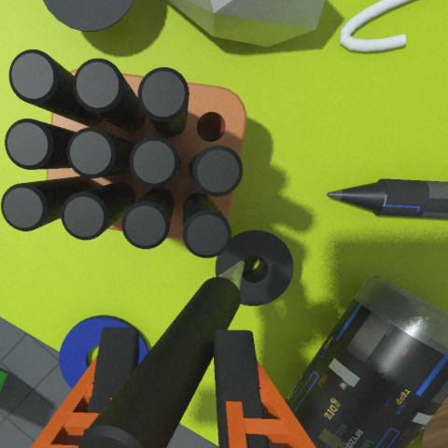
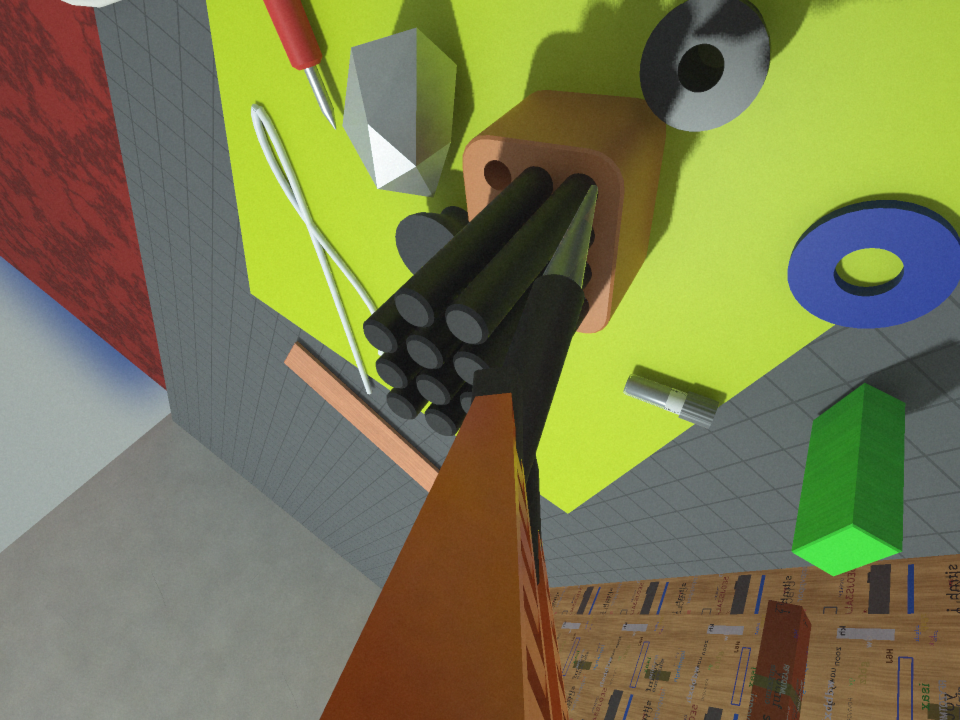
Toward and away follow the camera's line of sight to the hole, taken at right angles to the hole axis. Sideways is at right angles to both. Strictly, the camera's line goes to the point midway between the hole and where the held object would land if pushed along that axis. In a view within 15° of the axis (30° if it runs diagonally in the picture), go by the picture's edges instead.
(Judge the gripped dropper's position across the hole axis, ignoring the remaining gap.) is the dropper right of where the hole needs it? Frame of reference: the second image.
yes
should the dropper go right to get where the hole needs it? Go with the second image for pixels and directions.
no
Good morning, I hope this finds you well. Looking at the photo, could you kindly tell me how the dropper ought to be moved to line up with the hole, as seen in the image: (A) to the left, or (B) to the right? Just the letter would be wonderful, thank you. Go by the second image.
A
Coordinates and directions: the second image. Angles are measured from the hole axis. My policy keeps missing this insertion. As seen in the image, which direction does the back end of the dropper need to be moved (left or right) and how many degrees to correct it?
Left, 16.3 degrees
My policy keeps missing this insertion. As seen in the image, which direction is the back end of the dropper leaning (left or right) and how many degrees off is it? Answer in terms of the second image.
Right, 16.3 degrees
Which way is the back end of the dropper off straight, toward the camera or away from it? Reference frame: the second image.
Away from the camera, by 6.9°.
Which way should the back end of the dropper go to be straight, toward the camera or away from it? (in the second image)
Toward the camera, by 6.9°.
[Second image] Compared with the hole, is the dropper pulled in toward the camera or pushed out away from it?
Pulled in
